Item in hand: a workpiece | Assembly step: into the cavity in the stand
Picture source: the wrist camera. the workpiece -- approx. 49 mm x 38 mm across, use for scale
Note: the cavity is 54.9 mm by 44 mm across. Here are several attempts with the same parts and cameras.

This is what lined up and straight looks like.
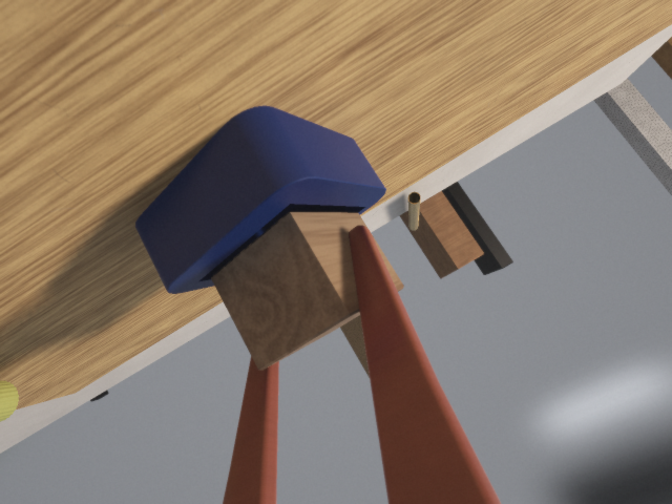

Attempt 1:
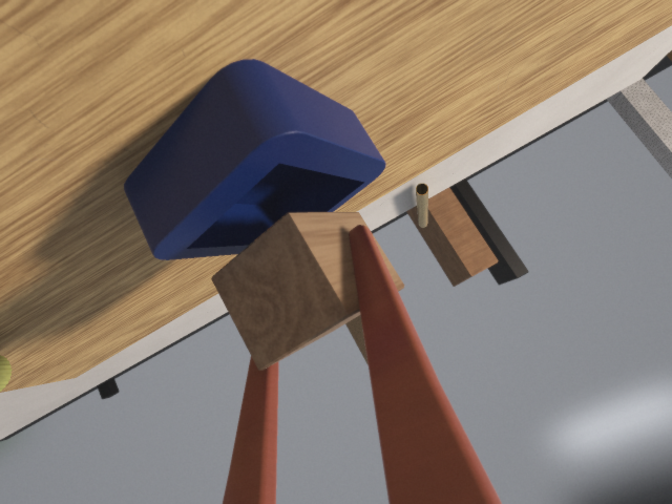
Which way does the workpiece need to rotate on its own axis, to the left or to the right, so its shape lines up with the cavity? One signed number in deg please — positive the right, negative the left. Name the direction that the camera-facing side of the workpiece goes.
0.0
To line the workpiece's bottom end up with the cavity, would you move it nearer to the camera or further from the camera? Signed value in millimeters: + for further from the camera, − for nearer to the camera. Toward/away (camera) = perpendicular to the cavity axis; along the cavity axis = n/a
-7
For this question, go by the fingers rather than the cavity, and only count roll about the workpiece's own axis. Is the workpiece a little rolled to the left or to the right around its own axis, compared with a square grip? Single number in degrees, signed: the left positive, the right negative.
0.8
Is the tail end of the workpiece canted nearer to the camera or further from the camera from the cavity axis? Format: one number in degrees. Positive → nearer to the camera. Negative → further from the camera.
-1.7
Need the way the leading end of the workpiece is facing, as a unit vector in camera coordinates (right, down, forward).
[-0.50, -0.84, 0.20]
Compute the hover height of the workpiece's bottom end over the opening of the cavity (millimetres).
8 mm

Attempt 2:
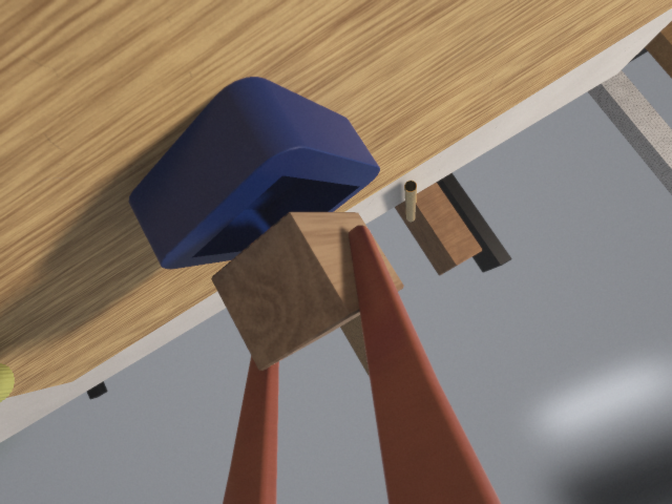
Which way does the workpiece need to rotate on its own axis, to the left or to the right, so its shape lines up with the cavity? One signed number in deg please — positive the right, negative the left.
0.0
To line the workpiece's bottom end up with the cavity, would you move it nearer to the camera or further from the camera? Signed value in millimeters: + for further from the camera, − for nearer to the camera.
-1
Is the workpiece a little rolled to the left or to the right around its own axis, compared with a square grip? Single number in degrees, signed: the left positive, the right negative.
0.0
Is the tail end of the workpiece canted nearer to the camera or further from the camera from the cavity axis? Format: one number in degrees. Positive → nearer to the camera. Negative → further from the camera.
0.0
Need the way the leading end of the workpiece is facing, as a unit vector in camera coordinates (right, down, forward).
[-0.50, -0.84, 0.19]
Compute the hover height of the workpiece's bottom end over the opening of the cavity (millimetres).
8 mm

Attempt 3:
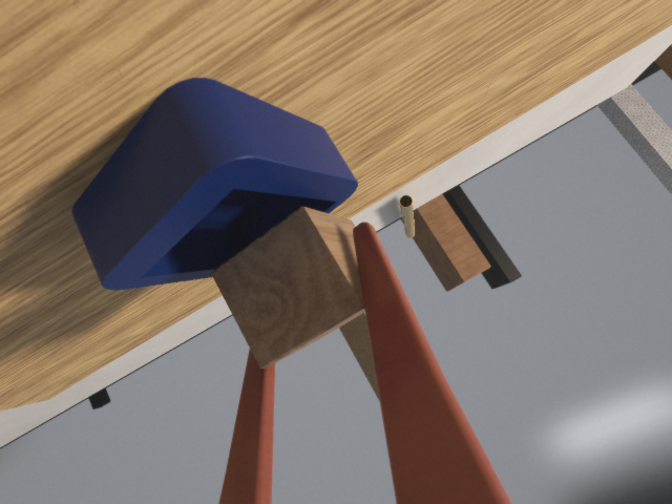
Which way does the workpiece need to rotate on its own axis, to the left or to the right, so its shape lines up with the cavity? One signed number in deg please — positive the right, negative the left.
-9.6
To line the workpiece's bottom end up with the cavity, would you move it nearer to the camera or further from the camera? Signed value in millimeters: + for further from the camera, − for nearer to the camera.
-14
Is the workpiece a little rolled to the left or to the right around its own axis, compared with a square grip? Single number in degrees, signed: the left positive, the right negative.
-9.6
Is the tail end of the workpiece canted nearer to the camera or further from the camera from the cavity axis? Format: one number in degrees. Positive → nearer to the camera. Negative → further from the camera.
-1.9
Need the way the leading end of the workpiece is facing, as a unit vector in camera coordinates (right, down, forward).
[-0.50, -0.84, 0.20]
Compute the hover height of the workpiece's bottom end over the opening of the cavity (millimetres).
4 mm
